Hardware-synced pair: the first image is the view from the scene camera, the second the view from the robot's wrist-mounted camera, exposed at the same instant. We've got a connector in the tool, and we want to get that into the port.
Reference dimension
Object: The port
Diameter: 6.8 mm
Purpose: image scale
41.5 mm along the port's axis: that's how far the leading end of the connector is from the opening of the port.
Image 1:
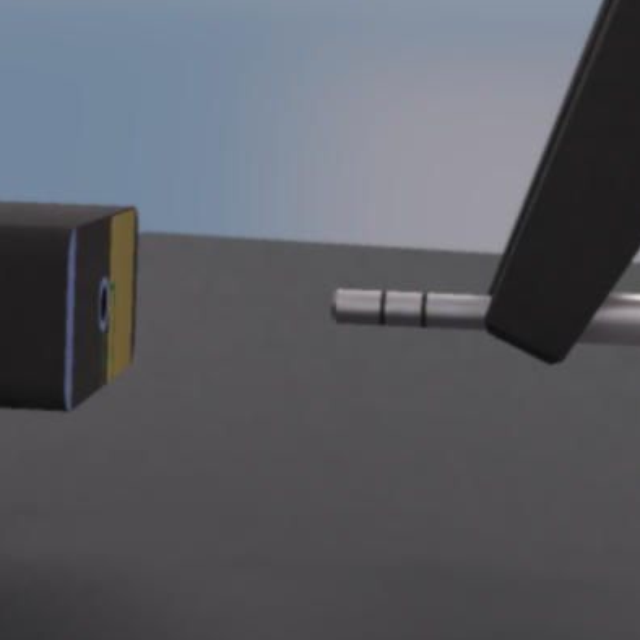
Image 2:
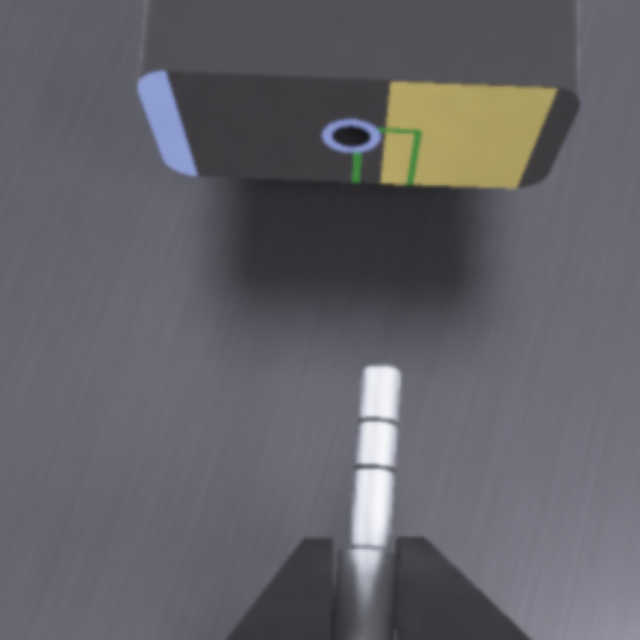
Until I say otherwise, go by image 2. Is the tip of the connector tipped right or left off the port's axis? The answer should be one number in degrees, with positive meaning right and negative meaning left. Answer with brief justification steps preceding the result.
Tip at (382, 367)
30 mm back along its center line: (368, 552)
If it were straight, that would be at (377, 553)
The difference has a component of 8.5 px left
At about 6.46 px/mm, that's 8.5 / 6.46 = 1.3 mm
Its back end leans asin(1.3 / 30) = 2° that way, so its tip points right
Answer: 2
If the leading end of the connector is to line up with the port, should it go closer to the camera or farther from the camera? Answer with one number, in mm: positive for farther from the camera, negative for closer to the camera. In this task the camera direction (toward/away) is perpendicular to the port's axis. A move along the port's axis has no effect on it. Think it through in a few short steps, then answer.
Image 2: tip at (382, 367), port at (351, 136)
Image 1: tip at (332, 306), port at (103, 303)
Let g be the gap along the axis, d the offset away from image 2's camera, and s the offset to the right in image 2
s ≈ 6.3 mm
In image 2 it looks 35.0 mm out along the axis: 0.85 g + 0.52 d - 0.01 s = 35.0
In image 1 it looks -1.4 mm across the axis (down is positive): 0.99 d - 0.13 s = -1.4
Solving: g = 41.6 mm, d = -0.6 mm
Answer: 0.6
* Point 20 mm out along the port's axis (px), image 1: (212, 308)
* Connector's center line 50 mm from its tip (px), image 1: (606, 318)
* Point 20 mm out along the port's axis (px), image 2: (347, 244)
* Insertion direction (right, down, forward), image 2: [0.03, -0.98, 0.20]
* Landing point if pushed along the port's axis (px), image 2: (388, 135)
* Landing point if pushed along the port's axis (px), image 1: (109, 296)
